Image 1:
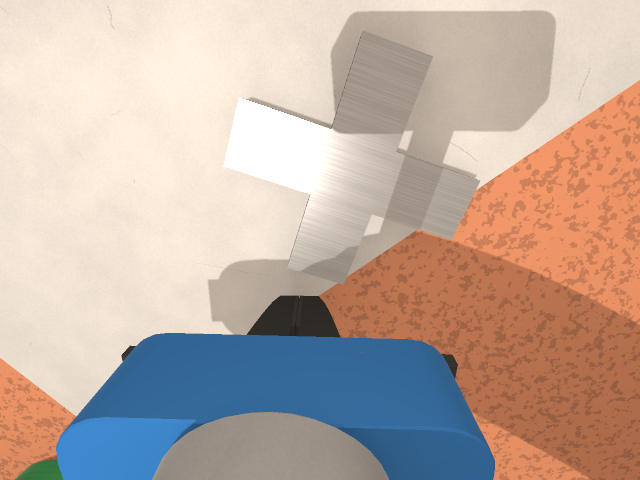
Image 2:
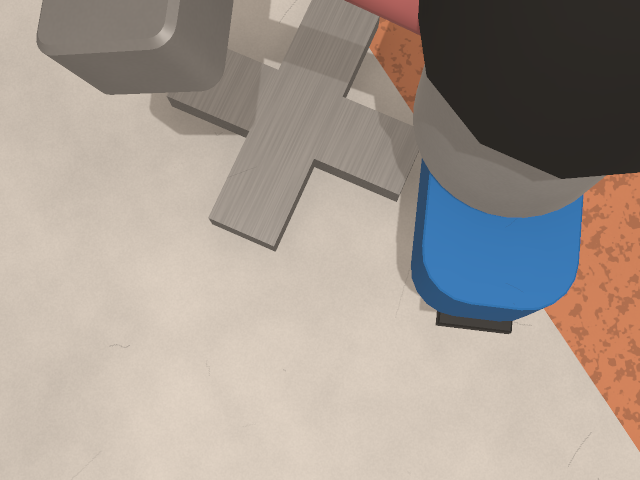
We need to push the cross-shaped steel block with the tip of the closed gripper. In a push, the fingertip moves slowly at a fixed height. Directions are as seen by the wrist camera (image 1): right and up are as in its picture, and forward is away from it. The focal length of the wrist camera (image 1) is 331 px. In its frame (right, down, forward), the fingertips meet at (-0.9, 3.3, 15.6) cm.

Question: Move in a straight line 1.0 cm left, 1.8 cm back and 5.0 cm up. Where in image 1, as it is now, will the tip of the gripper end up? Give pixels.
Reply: (273, 199)

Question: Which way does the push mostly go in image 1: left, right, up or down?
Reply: up

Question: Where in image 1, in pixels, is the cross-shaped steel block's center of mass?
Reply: (351, 171)

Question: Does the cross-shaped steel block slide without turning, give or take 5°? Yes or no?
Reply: No
